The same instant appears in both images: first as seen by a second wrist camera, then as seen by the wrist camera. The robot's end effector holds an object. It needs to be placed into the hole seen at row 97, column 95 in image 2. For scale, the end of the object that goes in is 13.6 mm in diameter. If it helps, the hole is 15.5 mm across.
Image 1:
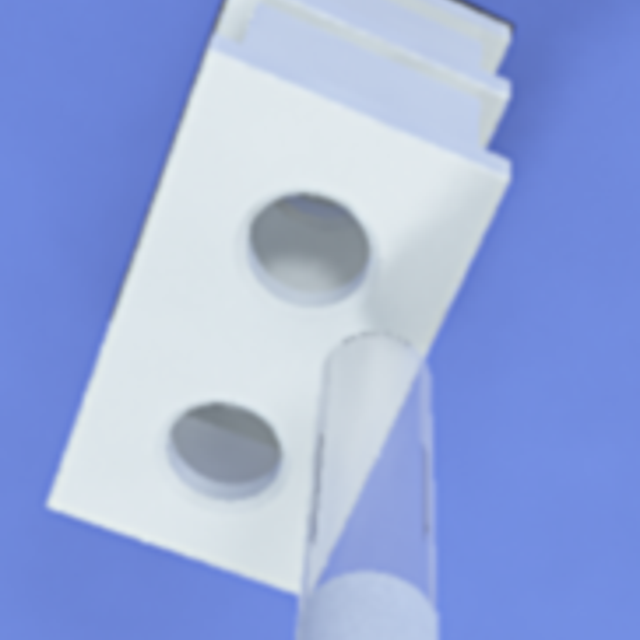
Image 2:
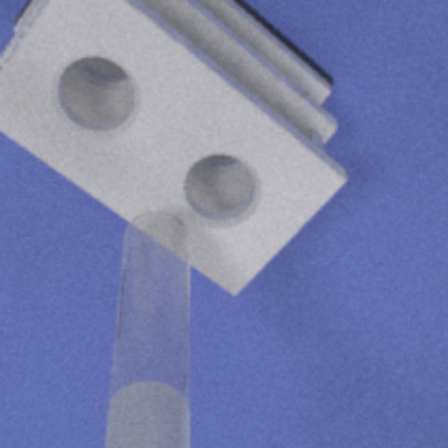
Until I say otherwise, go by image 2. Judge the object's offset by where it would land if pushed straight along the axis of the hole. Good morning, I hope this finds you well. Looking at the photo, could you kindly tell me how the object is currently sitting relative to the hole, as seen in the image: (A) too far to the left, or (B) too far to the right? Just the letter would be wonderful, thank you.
B

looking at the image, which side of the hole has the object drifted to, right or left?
right

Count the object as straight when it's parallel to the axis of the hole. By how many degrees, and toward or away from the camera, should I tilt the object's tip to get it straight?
3 degrees, away from the camera.

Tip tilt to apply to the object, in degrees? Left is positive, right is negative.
-3°

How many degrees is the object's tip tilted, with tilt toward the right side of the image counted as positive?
-3°

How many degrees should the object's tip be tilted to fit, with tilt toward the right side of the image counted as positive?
3°

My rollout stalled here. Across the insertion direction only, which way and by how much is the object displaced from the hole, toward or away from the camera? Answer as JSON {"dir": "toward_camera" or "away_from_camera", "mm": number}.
{"dir": "away_from_camera", "mm": 21.9}
